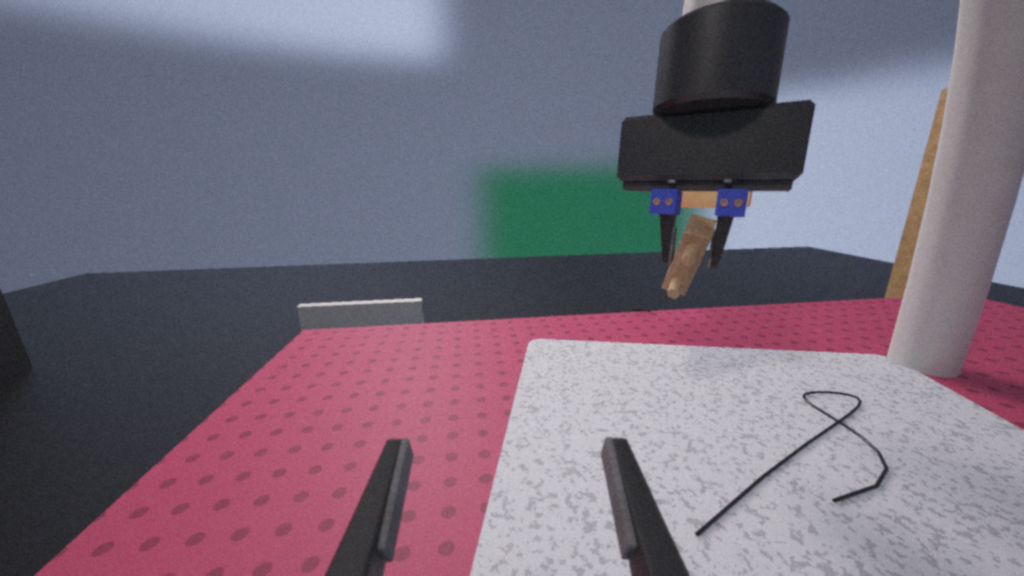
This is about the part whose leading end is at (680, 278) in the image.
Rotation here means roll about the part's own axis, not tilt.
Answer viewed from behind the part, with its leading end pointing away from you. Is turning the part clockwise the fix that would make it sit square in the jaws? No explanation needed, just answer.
Yes
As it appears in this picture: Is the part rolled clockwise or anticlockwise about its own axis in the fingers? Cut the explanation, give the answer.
Clockwise
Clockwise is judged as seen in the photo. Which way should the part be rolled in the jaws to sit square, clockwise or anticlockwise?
Anticlockwise
